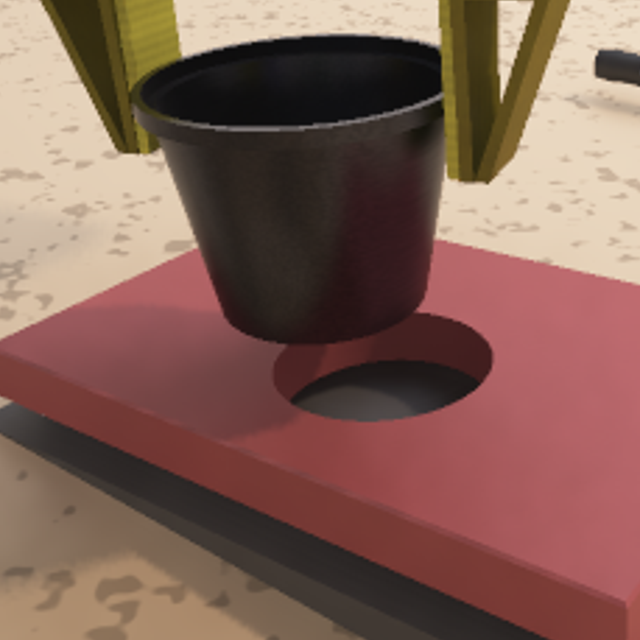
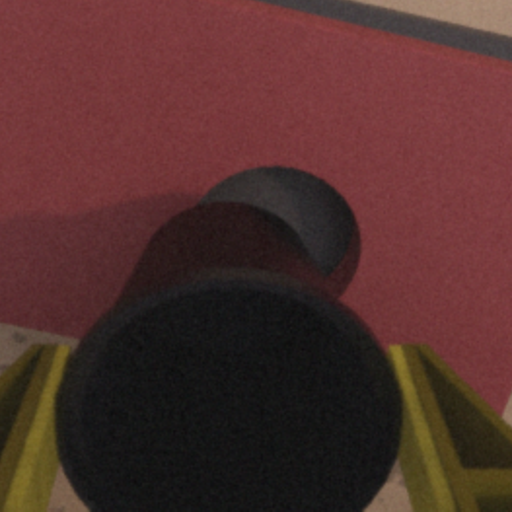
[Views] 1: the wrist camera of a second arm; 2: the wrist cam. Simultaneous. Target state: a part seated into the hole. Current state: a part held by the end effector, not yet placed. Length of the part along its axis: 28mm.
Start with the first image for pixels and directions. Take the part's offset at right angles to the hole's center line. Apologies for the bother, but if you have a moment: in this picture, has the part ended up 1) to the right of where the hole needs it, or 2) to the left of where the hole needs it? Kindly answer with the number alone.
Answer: 2
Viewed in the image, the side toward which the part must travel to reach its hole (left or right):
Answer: Right
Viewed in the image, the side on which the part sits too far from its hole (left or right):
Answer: Left
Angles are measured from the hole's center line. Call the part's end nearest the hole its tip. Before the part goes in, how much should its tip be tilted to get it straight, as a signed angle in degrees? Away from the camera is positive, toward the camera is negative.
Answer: -2°
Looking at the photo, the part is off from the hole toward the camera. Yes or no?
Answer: No
